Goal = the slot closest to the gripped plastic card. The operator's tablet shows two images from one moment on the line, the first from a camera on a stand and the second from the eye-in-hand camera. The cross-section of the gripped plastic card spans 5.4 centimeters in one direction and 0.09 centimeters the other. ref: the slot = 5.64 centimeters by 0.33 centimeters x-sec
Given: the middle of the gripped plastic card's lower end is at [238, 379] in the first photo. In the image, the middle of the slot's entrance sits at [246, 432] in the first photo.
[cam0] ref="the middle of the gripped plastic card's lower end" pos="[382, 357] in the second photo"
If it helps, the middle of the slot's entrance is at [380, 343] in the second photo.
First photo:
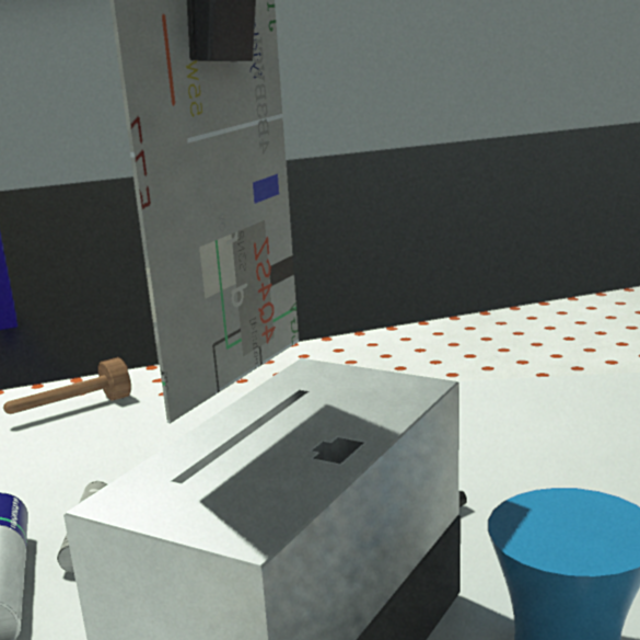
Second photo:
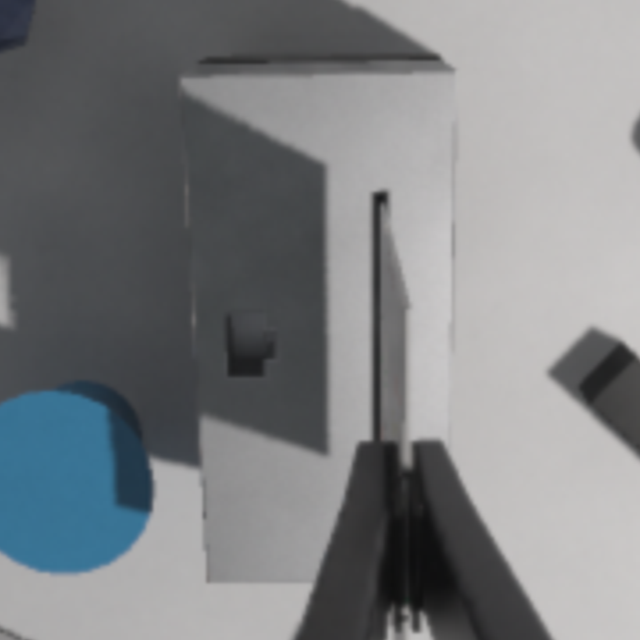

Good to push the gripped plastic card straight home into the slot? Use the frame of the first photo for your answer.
Yes. It's lined up and straight, so slide it straight in.
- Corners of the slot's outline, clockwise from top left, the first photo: [169, 481], [299, 389], [309, 391], [181, 484]
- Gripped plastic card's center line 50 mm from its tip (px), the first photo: [217, 162]
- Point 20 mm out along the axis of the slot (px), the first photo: [238, 354]
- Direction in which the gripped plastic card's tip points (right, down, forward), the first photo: [0.05, 0.91, 0.41]
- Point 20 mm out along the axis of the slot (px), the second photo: [383, 370]
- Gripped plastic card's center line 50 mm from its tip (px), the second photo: [393, 440]
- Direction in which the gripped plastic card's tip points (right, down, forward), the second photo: [0.01, -0.37, 0.93]
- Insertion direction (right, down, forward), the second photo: [0.01, -0.38, 0.93]
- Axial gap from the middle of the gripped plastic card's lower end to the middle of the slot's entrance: 14.1 mm
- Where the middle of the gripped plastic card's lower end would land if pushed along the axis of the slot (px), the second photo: [380, 338]
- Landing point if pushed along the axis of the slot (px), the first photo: [244, 433]
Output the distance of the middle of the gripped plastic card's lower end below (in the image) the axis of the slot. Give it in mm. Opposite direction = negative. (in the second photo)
-0.9
